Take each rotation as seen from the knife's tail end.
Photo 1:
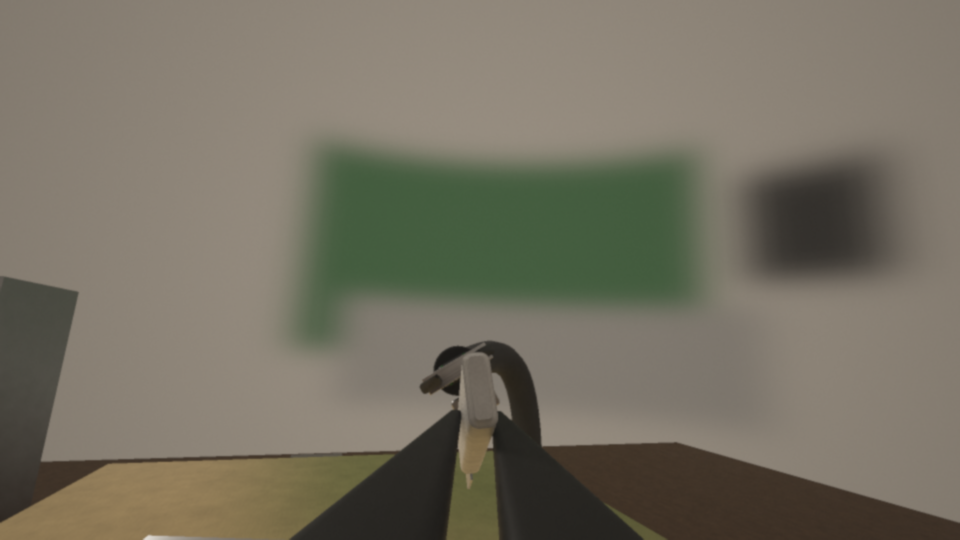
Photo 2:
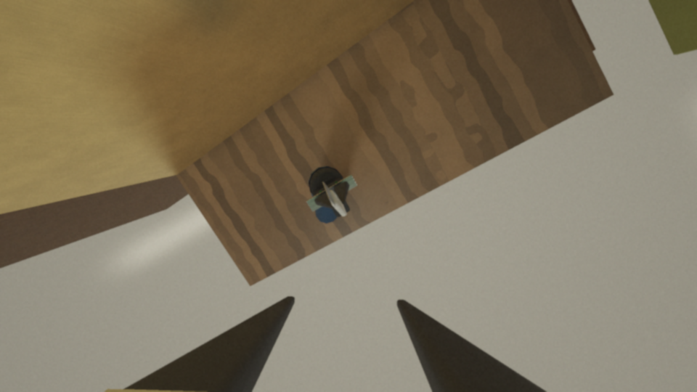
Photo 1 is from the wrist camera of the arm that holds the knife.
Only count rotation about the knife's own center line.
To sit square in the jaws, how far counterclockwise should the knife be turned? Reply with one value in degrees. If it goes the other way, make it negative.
-9
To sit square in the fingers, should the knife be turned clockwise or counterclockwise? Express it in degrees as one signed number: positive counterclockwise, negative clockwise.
-9
